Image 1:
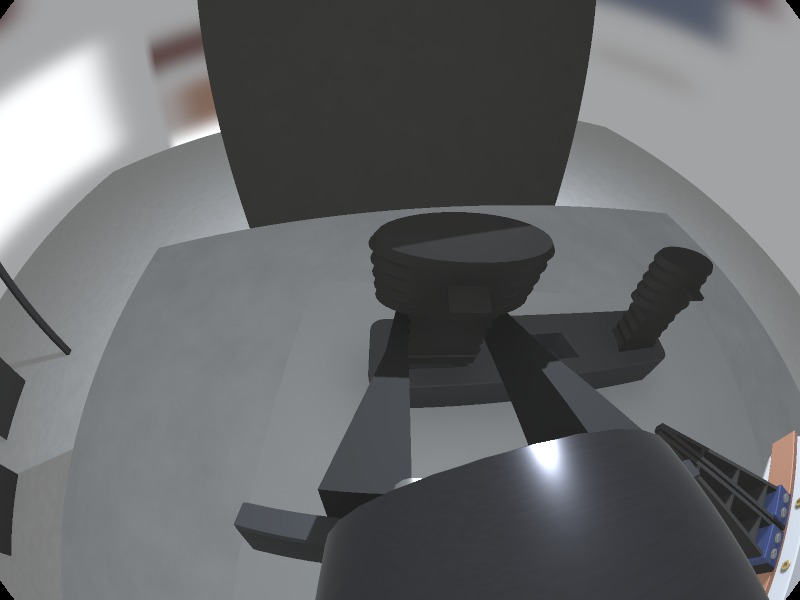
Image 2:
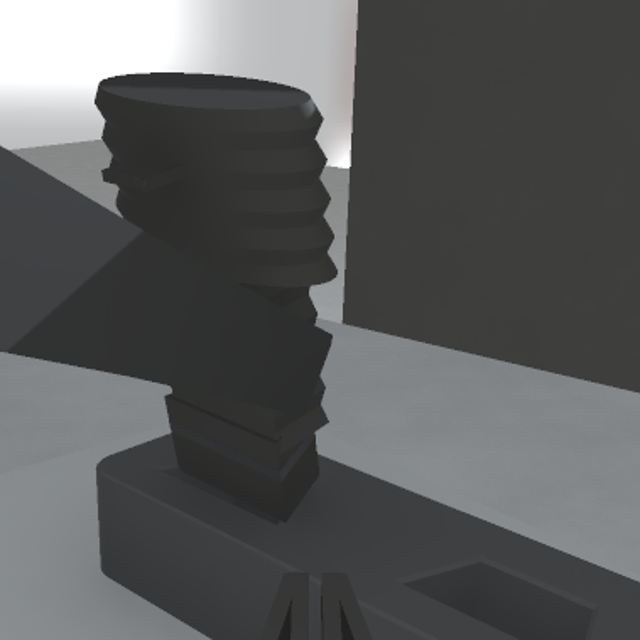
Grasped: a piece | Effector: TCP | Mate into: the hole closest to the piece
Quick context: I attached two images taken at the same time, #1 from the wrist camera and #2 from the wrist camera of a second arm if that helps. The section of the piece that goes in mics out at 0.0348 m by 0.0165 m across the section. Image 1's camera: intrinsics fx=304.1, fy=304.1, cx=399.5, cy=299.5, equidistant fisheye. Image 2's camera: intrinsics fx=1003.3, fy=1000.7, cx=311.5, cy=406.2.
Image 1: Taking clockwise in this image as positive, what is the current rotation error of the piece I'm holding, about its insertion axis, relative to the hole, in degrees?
+1.7°
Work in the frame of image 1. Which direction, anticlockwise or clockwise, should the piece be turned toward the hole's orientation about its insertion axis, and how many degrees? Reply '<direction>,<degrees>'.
anticlockwise,1.7
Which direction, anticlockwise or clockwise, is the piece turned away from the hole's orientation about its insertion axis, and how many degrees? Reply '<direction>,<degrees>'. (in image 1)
clockwise,1.7
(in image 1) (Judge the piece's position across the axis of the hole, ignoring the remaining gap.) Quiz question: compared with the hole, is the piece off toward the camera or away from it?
Away from it
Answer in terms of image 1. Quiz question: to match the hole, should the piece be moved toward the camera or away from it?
Toward it
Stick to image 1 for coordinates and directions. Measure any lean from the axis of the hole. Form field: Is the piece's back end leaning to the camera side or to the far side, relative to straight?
The back end leans 11.4° to the camera side.
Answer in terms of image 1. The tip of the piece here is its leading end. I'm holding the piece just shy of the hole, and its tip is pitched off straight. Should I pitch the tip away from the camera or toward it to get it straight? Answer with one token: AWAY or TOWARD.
TOWARD
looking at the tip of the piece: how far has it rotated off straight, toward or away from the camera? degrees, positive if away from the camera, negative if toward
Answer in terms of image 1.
+11.4°
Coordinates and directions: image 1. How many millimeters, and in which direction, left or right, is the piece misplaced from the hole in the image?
4.2 mm, right
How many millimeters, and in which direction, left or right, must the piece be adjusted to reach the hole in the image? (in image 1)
4.2 mm, left
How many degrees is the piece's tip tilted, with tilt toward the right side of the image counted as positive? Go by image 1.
-2.3°
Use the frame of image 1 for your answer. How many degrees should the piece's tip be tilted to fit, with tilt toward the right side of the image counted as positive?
2.3°
